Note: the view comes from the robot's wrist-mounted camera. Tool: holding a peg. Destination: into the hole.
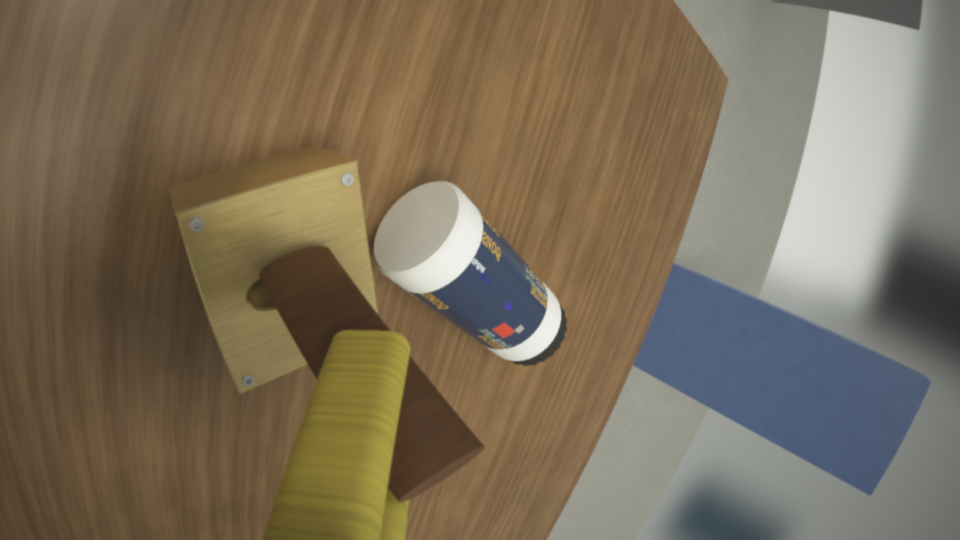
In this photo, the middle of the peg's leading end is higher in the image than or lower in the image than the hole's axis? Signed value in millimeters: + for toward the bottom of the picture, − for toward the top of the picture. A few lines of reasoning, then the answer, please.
Tip at (295, 262), hole at (288, 285)
Gap along the axis ≈ 1.9 mm
Pushed straight in, it lands at (293, 261)
Its miss has a component of 21.7 px toward the top of the picture
Scale that way ≈ 2.53 px/mm
Offset = 21.7 / 2.53 = 8.6 mm
=> -8.6

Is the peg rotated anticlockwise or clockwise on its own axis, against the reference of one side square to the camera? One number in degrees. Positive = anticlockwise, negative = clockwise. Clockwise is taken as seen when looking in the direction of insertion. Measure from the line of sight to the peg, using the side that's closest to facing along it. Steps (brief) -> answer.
Across its tip, its midline runs from (260, 275) to (329, 250)
Square to the camera, that would run from (263, 283) to (326, 242)
So it's rolled about 18° clockwise
=> -18

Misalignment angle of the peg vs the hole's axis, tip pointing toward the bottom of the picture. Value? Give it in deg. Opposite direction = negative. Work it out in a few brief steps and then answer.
Tip at (295, 262)
50 mm back along its center line: (363, 366)
If it were straight, that would be at (357, 325)
The difference has a component of 47.0 px toward the bottom of the picture
At about 2.92 px/mm, that's 47.0 / 2.92 = 16.1 mm
Its back end leans asin(16.1 / 50) = 19° that way, so its tip points toward the top of the picture
=> -19

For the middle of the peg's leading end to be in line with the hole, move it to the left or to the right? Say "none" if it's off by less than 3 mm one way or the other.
left

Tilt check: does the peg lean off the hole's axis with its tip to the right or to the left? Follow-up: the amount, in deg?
1° left
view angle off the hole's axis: 29°
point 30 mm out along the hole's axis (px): (319, 321)
